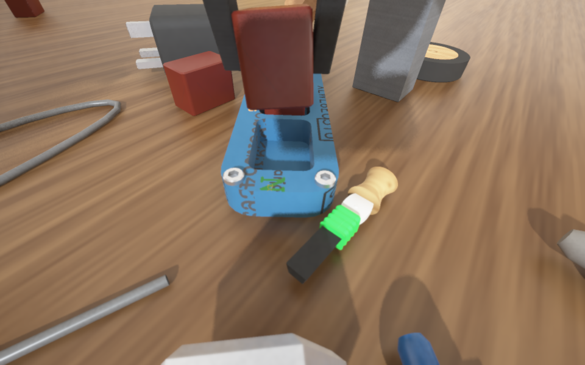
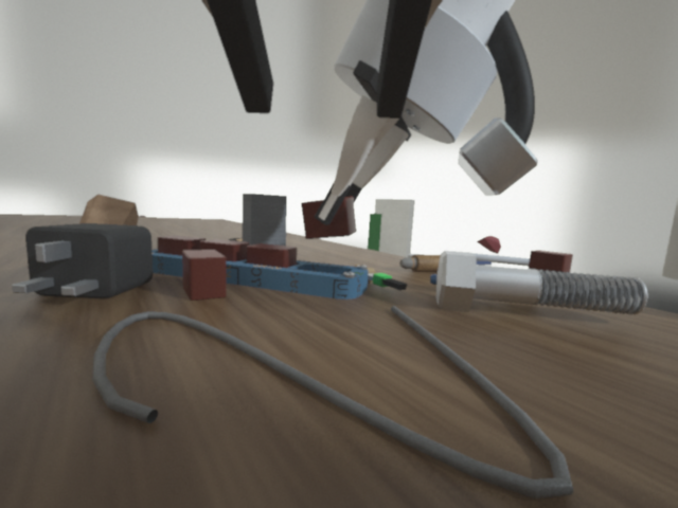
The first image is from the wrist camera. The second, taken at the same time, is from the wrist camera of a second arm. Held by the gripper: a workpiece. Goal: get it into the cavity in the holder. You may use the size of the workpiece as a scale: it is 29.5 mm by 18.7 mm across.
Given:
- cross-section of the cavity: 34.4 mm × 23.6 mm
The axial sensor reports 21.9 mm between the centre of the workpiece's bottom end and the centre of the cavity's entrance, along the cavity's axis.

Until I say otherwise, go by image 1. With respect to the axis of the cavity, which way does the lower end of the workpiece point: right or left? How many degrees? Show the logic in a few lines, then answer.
Lower end at (282, 93)
20 mm back along its center line: (276, 20)
If it were straight, that would be at (282, 21)
The difference has a component of 6.5 px left
At about 3.68 px/mm, that's 6.5 / 3.68 = 1.8 mm
Its top leans asin(1.8 / 20) = 5° that way, so its lower end points right
Final answer: right, 5°
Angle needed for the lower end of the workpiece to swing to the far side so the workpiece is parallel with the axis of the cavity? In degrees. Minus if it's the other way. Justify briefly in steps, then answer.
If it were straight, the workpiece would be seen about 65° from end-on
It's seen about 74° from end-on
Its top leans 74 - 65 = 9° to the far side, so its lower end points to the near side
Final answer: 9
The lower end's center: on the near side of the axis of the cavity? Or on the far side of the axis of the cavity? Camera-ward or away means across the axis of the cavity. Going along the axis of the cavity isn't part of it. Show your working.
Image 1: lower end at (282, 93), cavity at (282, 141)
Image 2: lower end at (331, 235), cavity at (323, 268)
Let g be the gap along the axis, d the offset away from image 1's camera, and s the offset to the right in image 1
s ≈ -0.3 mm
In image 1 it looks 15.4 mm out along the axis: 0.82 g + 0.57 d = 15.4
In image 2 it looks 4.1 mm across the axis (right is positive): -0.95 d + 0.32 s = 4.1
Solving: g = 21.9 mm, d = -4.4 mm
Final answer: near side
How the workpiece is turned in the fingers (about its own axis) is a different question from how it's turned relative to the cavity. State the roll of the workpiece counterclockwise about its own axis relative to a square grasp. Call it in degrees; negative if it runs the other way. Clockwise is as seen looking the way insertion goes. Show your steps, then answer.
Across its lower end, its midline runs from (255, 94) to (309, 91)
Square in the fingers, that would run from (255, 95) to (309, 91)
So it's rolled about 0°
Final answer: 0
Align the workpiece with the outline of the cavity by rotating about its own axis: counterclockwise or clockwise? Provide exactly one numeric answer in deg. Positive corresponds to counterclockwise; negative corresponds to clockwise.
0
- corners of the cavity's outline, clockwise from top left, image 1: (257, 118), (310, 119), (315, 171), (246, 169)
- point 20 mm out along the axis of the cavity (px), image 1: (283, 92)
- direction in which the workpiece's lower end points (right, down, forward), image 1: [0.06, 0.81, 0.58]
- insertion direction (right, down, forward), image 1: [-0.03, 0.72, 0.70]
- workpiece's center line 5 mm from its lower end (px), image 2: (330, 227)
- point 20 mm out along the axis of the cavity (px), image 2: (324, 238)
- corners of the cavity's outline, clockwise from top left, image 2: (291, 268), (306, 263), (353, 268), (343, 274)
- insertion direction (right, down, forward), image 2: [-0.05, 0.99, 0.16]
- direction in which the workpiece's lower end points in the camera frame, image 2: [0.11, 0.97, 0.20]
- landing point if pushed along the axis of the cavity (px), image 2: (329, 269)
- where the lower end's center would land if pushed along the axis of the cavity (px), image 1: (281, 148)
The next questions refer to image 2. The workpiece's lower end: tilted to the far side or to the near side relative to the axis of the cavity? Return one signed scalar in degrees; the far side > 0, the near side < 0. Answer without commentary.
2
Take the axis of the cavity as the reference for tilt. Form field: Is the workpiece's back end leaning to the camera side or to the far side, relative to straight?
The back end leans 2° to the camera side.
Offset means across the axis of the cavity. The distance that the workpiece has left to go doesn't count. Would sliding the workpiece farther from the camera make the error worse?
No
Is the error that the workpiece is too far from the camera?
No
